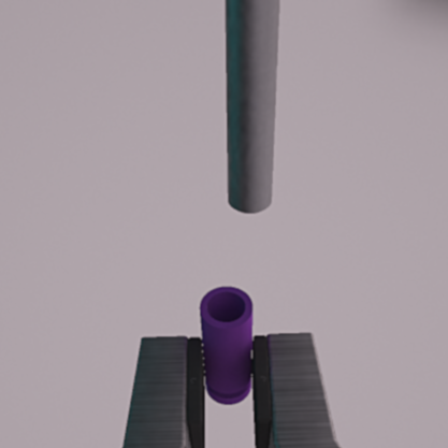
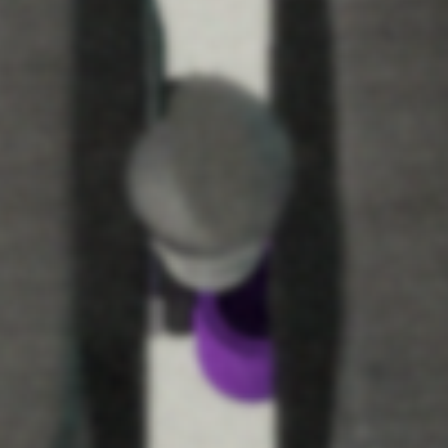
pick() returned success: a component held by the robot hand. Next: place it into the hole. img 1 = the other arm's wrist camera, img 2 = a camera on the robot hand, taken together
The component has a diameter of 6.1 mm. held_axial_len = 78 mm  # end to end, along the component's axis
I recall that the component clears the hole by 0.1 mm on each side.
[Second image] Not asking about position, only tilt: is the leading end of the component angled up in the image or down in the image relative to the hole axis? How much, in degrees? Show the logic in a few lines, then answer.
Leading end at (210, 239)
50 mm back along its center line: (210, 198)
If it were straight, that would be at (220, 39)
The difference has a component of 156.6 px down in the image
At about 22.13 px/mm, that's 156.6 / 22.13 = 7.1 mm
Its back end leans asin(7.1 / 50) = 8° that way, so its leading end points up in the image
=> Up, 8°
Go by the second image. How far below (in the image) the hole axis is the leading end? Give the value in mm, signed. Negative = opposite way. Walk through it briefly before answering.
Leading end at (210, 239), hole at (261, 294)
Gap along the axis ≈ 22.8 mm
Pushed straight in, it lands at (207, 299)
Its miss has a component of 4.7 px down in the image
Scale that way ≈ 14.61 px/mm
Offset = 4.7 / 14.61 = 0.3 mm
=> 0.3
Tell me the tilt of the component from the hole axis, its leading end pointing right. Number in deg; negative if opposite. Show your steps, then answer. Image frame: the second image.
Leading end at (210, 239)
50 mm back along its center line: (210, 198)
If it were straight, that would be at (220, 39)
The difference has a component of 9.1 px left
At about 22.59 px/mm, that's 9.1 / 22.59 = 0.4 mm
Its back end leans asin(0.4 / 50) = 0° that way
=> 0
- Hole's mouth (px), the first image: (226, 306)
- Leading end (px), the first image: (249, 203)
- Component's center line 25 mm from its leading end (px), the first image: (252, 21)
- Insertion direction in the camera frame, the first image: [0.01, 0.60, 0.80]
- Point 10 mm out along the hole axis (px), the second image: (265, 269)
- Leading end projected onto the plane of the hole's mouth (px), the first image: (248, 304)
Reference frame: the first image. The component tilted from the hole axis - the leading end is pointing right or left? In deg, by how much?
0°
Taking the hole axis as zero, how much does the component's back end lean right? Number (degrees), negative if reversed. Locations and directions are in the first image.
0
